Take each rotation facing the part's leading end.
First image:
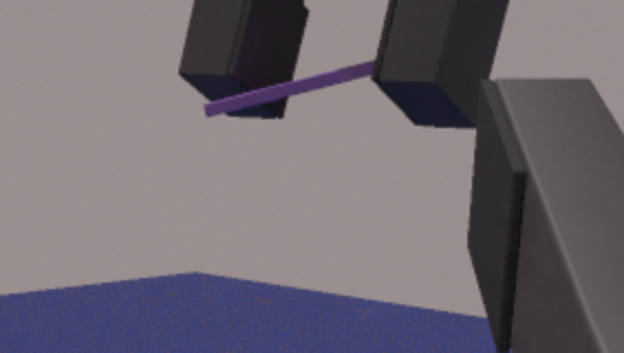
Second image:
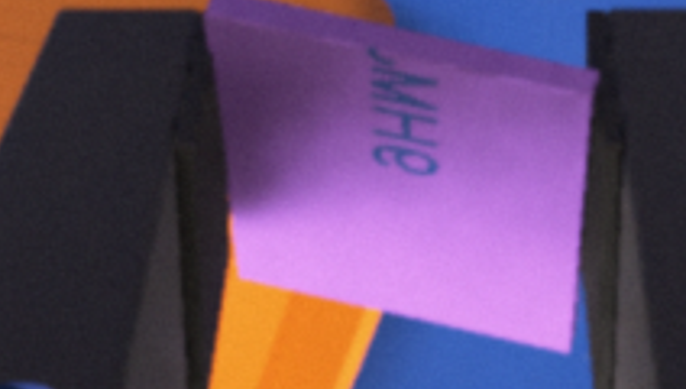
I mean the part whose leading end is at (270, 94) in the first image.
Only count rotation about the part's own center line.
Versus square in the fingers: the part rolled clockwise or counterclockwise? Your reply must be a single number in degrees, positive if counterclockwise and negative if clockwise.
15
